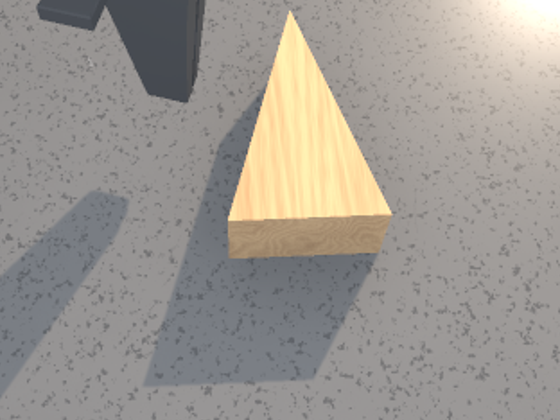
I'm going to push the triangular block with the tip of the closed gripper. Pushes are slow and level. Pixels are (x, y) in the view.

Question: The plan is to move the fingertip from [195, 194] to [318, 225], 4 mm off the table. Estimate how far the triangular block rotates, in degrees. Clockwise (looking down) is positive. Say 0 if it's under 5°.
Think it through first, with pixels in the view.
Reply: In the view, it goes mostly right.
The center of mass is at [299, 162]. Projected to the push's height, it's at [298, 179].
The push's line passes below the center of mass.
Pushing right, below the center of mass, turns it counterclockwise.
Answer: -45
